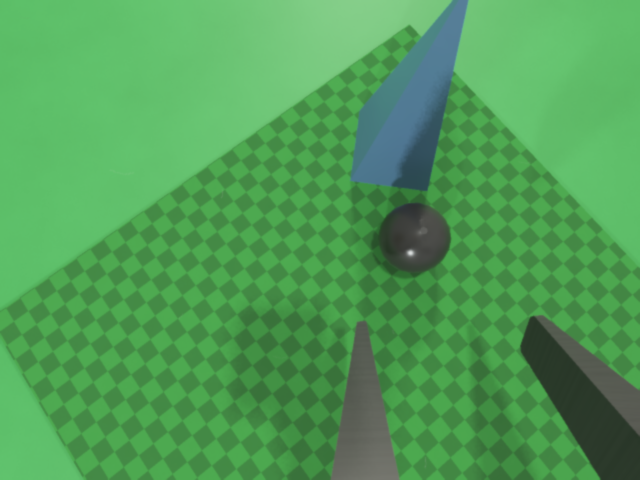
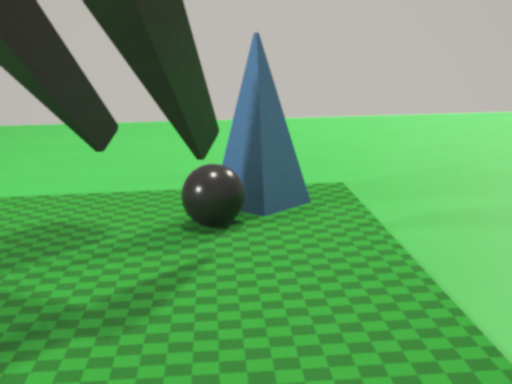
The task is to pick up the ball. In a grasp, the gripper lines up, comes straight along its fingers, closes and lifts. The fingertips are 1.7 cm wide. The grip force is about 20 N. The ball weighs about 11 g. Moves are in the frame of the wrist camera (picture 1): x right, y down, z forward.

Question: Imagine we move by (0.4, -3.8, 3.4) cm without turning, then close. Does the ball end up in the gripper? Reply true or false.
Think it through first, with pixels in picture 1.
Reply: Open fingertips: (364, 231) and (490, 227)
Their height above the table: 2.3 cm
Way in: clear.
The fingers overlap it by 1.3 cm from their tips.
Width at the pads: 3.1 cm
Once gripped, the pads press on it about 15° from head-on.
Weight: about 11 g
Center of mass: (413, 238)
The pads can hold that.
Answer: true
